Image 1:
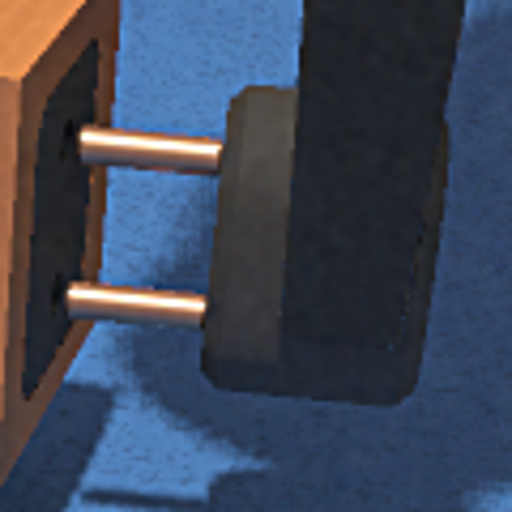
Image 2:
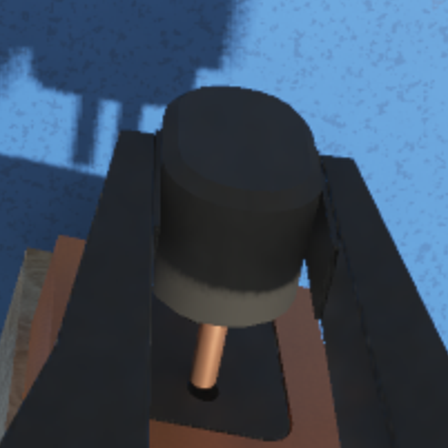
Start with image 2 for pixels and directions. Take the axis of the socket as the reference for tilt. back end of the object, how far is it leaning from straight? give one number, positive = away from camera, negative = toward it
-2.2°

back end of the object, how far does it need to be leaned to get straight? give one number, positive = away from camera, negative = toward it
+2.2°

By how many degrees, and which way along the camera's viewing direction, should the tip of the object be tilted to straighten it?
2.2° toward the camera

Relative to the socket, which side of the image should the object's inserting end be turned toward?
Left

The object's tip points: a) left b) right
b

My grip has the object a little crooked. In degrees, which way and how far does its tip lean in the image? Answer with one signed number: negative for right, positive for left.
-7.7°

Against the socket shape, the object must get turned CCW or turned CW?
CCW
